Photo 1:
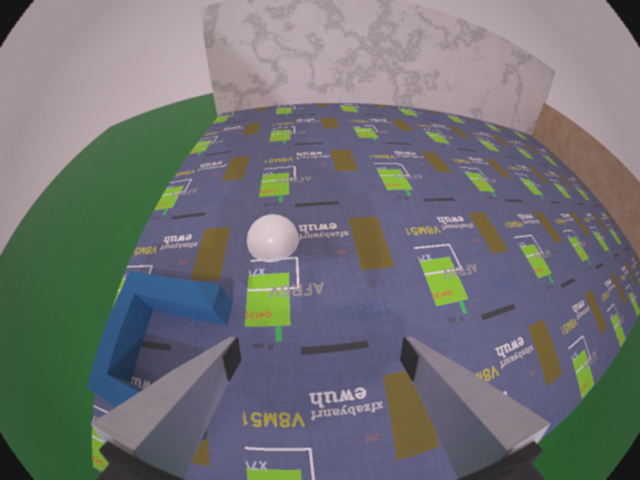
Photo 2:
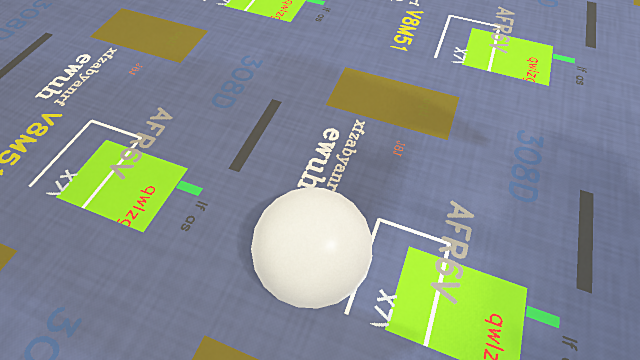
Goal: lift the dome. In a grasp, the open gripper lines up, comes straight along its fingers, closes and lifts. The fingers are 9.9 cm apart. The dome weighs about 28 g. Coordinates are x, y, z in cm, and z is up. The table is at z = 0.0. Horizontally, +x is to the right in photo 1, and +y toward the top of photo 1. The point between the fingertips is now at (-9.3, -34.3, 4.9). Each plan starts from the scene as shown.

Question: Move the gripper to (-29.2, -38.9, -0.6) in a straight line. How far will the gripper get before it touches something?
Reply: About 9.6 cm

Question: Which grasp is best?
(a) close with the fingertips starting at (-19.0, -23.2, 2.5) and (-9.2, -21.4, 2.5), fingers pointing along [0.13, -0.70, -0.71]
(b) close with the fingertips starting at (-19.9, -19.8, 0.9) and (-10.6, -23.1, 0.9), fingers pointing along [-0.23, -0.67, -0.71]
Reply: (b)

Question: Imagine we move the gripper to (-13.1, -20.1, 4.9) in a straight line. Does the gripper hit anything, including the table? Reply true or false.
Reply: false

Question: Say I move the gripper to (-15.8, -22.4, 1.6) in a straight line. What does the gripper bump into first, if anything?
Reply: The U-shaped block
